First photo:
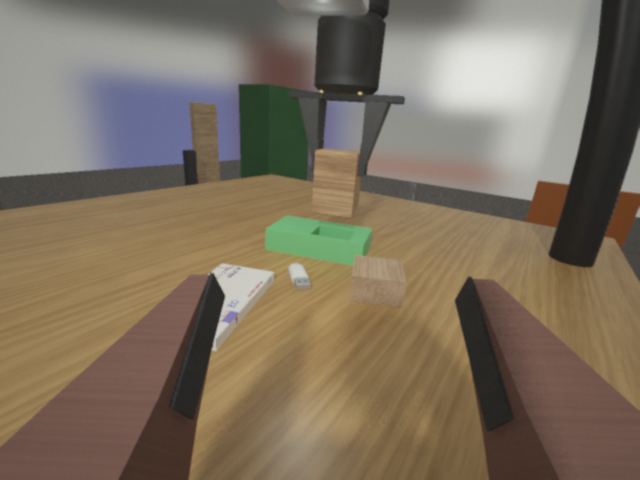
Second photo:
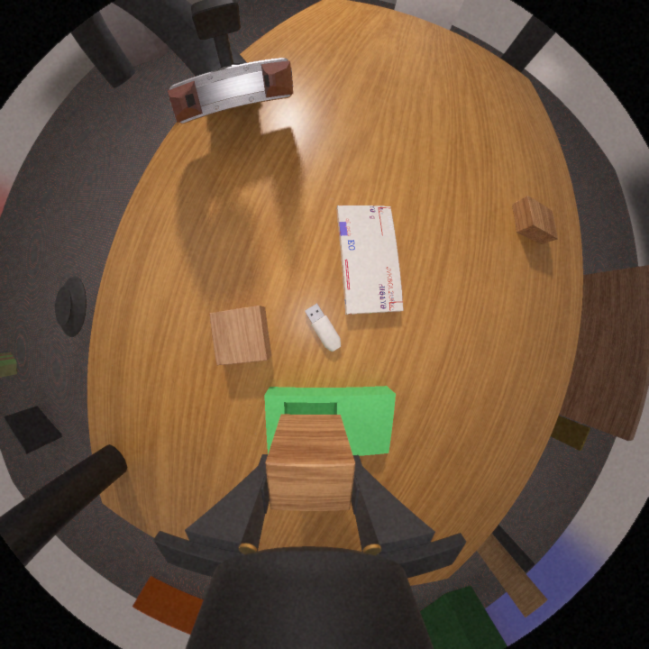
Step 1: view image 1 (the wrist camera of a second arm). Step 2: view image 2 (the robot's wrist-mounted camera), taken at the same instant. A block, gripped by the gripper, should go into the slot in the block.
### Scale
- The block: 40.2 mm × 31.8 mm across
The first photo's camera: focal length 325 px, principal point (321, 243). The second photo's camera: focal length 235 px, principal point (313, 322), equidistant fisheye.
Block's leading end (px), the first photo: (335, 211)
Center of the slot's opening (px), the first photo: (333, 232)
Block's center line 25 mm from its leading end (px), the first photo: (337, 187)
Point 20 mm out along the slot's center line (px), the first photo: (335, 214)
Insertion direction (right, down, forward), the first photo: [-0.06, 0.93, 0.35]
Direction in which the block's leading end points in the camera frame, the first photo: [-0.07, 0.93, 0.35]
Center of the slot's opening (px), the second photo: (310, 421)
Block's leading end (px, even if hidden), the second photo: (310, 434)
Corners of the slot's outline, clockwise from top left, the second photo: (284, 402), (337, 402), (335, 439), (285, 438)
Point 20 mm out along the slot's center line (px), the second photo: (310, 433)
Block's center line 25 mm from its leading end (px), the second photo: (310, 453)
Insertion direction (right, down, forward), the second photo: [-0.01, -0.01, 1.00]
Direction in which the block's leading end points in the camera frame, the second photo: [-0.01, -0.01, 1.00]
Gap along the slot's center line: 23 mm
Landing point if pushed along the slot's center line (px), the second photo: (310, 421)
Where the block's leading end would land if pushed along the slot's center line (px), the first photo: (333, 232)
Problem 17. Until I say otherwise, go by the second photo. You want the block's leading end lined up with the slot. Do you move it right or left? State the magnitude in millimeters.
0 mm
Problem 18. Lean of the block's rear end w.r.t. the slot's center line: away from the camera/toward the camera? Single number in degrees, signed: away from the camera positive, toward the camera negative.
0.0
